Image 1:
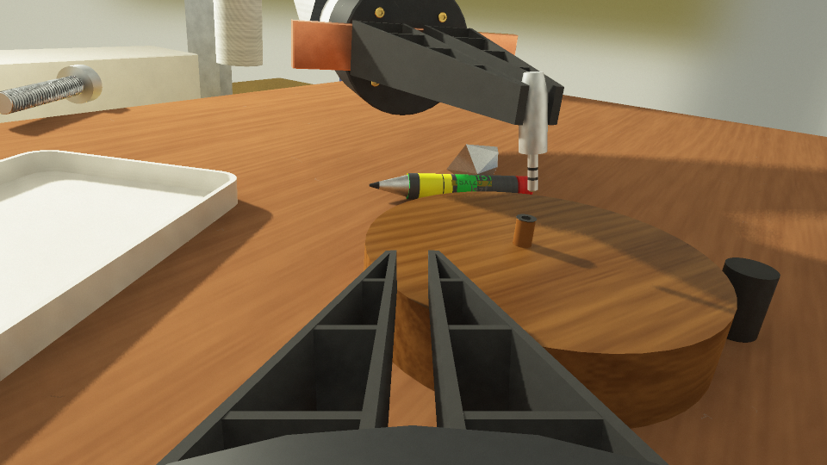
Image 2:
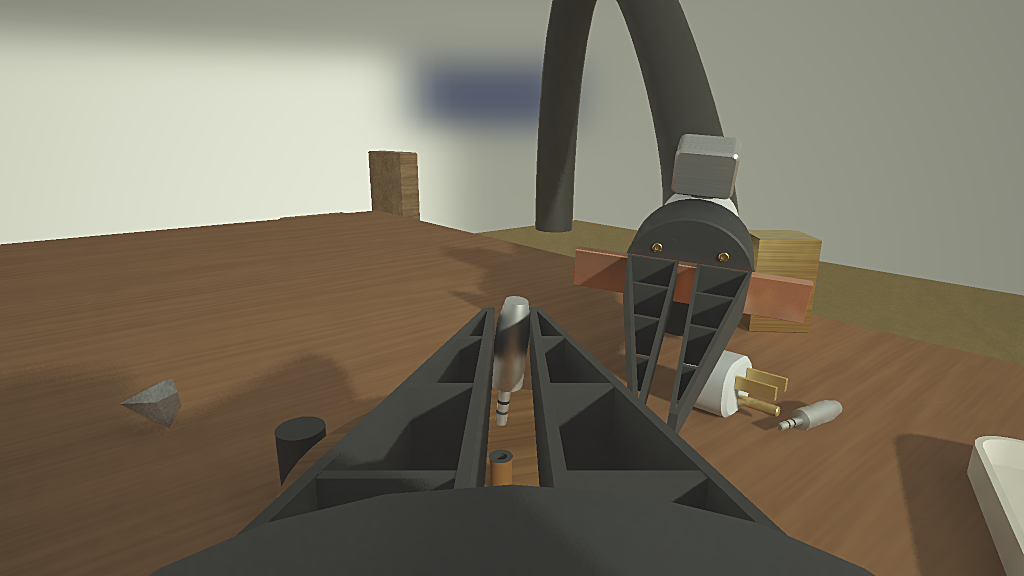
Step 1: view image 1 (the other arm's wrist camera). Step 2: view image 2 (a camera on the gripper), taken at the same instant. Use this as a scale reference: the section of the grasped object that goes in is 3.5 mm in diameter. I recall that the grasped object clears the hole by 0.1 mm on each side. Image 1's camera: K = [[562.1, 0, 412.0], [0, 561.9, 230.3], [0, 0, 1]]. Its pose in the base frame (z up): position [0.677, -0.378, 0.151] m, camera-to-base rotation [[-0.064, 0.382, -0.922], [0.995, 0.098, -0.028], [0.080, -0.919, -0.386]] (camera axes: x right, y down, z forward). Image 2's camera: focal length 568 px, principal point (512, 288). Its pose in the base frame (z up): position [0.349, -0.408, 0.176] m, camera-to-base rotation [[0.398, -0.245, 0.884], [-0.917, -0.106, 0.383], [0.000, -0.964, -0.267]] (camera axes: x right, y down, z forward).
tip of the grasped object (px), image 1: (532, 190)
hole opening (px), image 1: (526, 217)
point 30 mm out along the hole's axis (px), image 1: (540, 135)
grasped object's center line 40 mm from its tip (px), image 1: (533, 72)
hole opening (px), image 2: (500, 456)
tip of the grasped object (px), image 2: (500, 423)
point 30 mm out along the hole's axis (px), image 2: (500, 364)
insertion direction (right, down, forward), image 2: [0.00, 0.96, 0.27]
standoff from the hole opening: 10.5 mm
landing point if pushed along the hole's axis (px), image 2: (500, 454)
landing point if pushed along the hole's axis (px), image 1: (527, 218)
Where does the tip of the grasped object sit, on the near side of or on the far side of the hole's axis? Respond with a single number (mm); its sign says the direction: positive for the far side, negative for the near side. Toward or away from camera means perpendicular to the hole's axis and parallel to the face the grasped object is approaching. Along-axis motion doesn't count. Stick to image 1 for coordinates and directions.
-0.7
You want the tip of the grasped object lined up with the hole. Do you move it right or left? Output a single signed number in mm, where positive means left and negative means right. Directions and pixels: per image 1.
0.5
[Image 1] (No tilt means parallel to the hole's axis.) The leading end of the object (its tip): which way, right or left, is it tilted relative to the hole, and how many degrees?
Right, 9°
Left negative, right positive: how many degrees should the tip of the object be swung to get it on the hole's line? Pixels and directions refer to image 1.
-9°
